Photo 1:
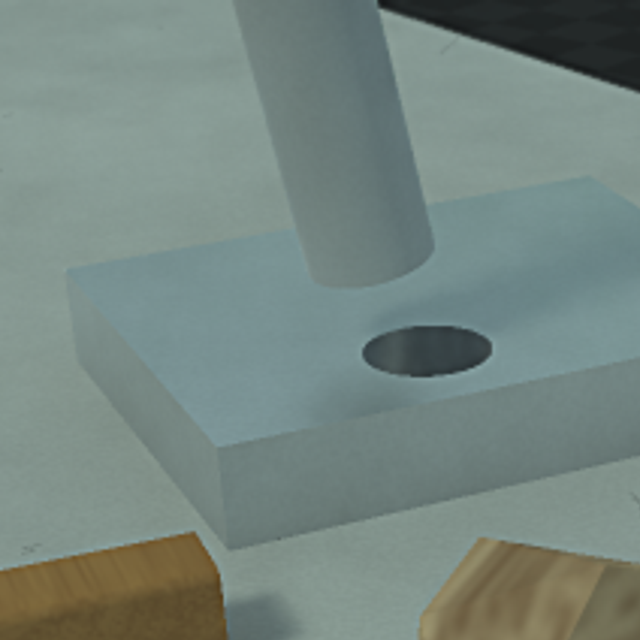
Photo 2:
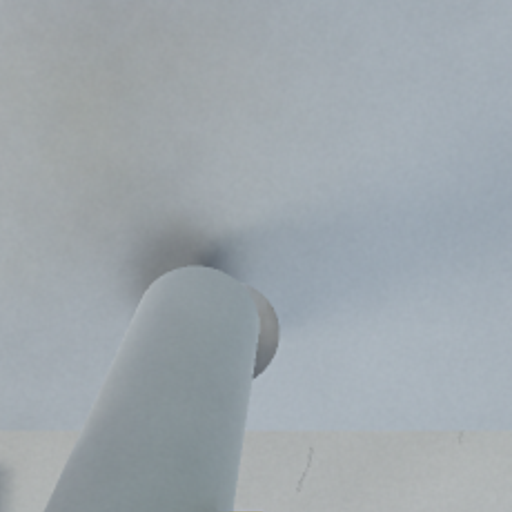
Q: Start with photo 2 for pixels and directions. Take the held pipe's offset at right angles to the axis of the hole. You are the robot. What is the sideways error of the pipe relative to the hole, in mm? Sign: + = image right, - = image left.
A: -2.9 mm
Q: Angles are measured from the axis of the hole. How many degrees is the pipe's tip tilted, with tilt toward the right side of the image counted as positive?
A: 11°
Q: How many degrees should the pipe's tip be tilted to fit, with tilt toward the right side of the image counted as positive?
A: -11°
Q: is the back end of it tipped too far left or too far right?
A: left
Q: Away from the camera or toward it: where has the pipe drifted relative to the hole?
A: Toward it
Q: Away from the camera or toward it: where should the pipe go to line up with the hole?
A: Away from it
